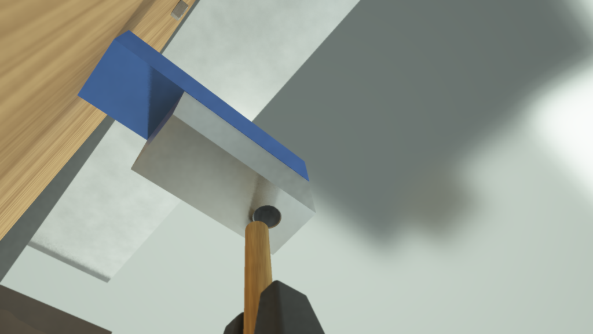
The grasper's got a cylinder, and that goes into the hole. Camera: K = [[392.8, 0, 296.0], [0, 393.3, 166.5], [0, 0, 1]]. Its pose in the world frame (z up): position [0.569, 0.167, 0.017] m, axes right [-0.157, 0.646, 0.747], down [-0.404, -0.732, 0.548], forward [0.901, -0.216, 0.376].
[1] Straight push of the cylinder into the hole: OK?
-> No. Move the cylinder 3.4 mm right and 3.9 mm closer to the camera. Then guide it straight in.
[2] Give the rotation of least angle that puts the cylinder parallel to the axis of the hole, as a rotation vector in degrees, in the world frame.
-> [0, 0, 2]
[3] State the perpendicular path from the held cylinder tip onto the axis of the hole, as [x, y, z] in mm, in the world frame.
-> [-0.5, 5.1, 0.1]
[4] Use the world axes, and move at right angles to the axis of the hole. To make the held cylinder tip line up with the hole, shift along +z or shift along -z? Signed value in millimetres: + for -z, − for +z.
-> -0.1
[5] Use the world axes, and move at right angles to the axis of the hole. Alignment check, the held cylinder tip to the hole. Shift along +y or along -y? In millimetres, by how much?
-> +y, 5.1 mm
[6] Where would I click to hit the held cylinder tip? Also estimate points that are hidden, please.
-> [256, 230]
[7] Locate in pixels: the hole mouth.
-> [267, 217]
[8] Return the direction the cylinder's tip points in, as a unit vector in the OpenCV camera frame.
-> [-0.11, -0.45, 0.89]
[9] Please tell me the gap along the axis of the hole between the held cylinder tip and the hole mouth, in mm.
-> 1.8 mm
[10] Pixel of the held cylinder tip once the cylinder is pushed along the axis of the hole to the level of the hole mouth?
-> [256, 227]
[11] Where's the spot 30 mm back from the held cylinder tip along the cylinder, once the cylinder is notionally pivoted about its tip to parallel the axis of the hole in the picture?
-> [257, 303]
